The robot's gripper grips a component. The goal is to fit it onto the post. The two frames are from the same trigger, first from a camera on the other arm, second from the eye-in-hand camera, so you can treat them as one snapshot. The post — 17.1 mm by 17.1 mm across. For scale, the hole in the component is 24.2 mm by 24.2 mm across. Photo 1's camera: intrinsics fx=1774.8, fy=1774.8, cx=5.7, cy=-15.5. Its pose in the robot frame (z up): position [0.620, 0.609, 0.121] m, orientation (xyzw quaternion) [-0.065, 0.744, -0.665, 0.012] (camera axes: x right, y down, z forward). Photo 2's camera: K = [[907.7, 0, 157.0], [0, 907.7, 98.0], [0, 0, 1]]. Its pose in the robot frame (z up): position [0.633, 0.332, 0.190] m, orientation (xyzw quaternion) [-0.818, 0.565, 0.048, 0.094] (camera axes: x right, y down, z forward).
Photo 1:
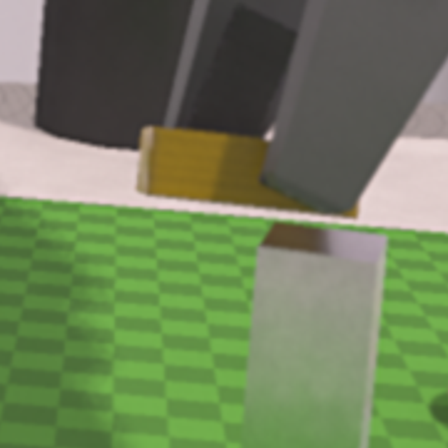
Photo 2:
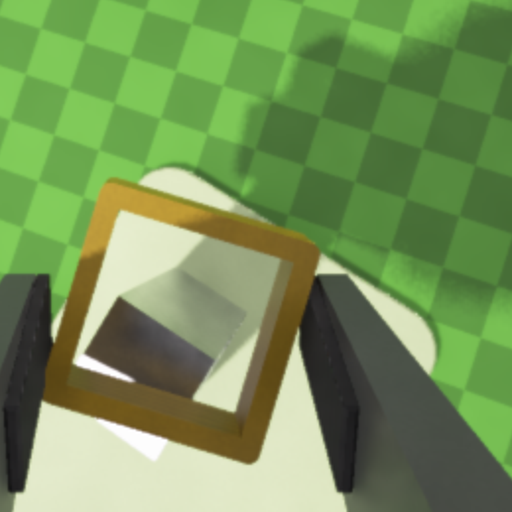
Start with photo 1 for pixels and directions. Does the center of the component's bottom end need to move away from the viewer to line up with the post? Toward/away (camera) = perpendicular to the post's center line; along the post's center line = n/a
No
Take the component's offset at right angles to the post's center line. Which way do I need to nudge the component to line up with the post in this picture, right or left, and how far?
Right, 12.6 mm
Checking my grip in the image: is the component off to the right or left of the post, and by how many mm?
Left, 12.6 mm
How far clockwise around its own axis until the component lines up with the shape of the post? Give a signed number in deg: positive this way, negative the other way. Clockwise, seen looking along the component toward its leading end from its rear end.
+14
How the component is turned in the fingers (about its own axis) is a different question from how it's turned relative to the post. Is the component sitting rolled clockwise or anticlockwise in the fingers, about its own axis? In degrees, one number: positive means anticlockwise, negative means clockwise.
-17
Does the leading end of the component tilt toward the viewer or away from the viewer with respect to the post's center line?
Toward
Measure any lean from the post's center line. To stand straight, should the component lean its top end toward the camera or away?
toward
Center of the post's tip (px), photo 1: (324, 241)
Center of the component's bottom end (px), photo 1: (241, 205)
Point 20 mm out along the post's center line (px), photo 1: (336, 108)
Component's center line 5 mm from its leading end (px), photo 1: (244, 171)
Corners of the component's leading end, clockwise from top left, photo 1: (135, 191), (326, 212), (360, 220), (145, 196)
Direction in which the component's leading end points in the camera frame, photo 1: [-0.11, 0.99, -0.09]
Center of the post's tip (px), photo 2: (136, 376)
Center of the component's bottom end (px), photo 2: (178, 306)
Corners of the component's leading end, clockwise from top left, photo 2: (107, 174), (310, 236), (249, 439), (45, 377)
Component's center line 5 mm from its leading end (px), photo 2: (179, 315)
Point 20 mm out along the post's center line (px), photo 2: (103, 408)
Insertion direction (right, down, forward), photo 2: [0.18, 0.10, 0.98]
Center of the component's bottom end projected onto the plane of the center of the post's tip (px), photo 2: (182, 303)
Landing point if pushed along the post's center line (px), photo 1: (239, 229)
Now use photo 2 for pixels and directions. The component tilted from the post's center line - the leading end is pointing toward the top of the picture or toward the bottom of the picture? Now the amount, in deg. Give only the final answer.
5° up
